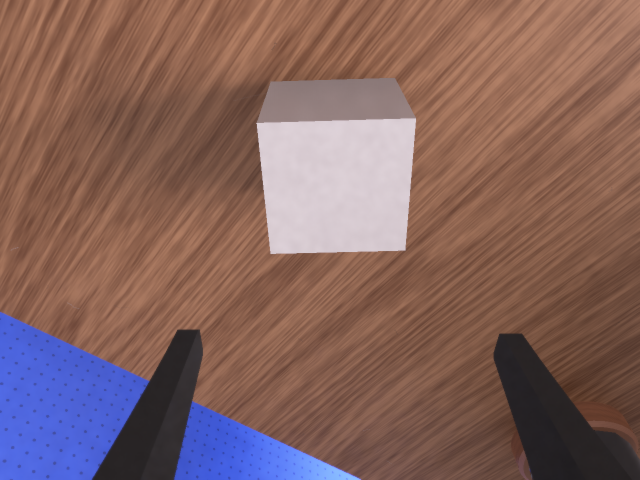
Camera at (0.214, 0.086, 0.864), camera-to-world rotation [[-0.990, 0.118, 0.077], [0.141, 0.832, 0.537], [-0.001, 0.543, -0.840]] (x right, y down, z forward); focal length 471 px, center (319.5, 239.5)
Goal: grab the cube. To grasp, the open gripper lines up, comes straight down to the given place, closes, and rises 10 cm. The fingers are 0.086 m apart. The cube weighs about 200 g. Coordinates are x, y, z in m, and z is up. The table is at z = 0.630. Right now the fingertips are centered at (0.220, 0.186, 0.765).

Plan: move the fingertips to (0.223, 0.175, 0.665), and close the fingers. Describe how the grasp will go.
It's held firmly, and lifts cleanly.
